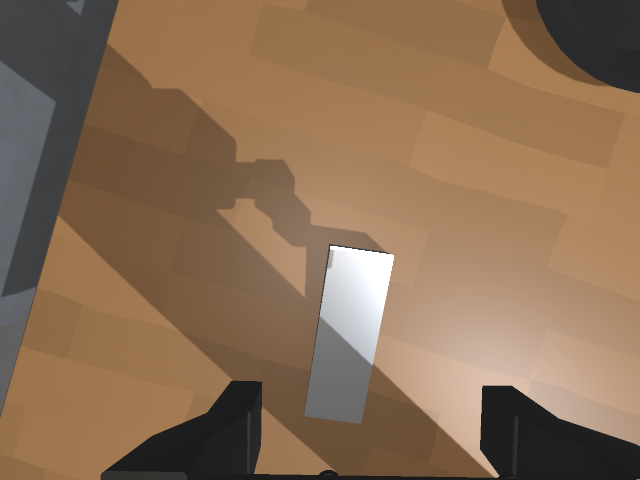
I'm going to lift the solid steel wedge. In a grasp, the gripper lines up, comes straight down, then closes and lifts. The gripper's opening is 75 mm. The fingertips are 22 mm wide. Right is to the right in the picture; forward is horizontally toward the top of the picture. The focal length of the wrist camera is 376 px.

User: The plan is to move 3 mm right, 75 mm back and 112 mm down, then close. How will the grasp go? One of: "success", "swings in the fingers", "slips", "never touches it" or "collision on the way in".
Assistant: never touches it

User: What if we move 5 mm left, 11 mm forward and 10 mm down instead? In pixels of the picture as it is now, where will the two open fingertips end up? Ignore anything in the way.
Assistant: [252, 371] and [456, 375]

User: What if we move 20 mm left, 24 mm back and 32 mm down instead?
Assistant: [225, 430] and [400, 433]

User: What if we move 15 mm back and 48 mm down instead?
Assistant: [276, 394] and [435, 397]
